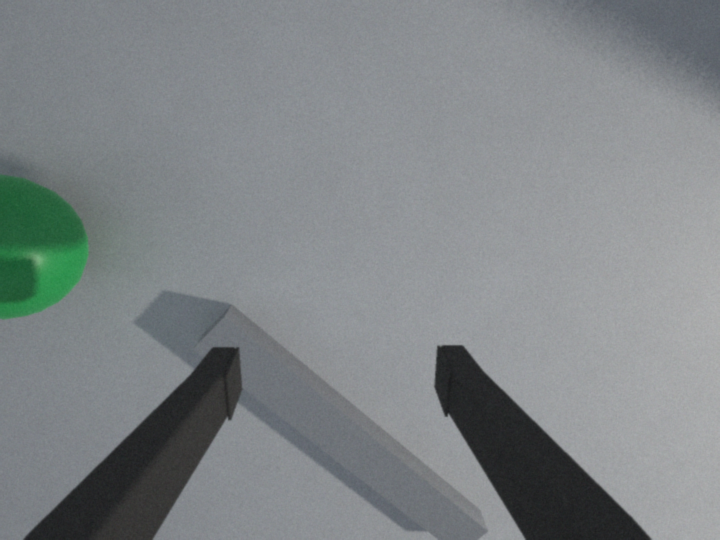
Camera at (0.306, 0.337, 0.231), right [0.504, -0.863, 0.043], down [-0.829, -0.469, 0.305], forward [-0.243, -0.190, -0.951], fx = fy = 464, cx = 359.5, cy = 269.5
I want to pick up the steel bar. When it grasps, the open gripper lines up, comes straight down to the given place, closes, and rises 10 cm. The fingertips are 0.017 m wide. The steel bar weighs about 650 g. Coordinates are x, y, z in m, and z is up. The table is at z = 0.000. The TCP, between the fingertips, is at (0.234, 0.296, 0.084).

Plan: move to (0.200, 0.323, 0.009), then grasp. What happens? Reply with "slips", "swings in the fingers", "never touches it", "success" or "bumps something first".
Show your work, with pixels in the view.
Open fingertips: (193, 322) and (328, 321)
Their height above the table: 0.009 m
Way in: clear.
The fingers overlap it by 0.008 m from their tips.
They meet a corner or a slope.
That's too steep for friction to hold.
Answer: slips

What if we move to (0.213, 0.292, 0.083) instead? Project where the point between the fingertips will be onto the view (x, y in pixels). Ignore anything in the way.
(319, 413)

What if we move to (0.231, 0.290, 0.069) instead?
(348, 358)

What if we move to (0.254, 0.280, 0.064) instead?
(398, 318)

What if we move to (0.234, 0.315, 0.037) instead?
(301, 294)

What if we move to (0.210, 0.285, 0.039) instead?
(333, 366)

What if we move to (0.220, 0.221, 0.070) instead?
(477, 451)

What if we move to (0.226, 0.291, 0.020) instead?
(339, 318)
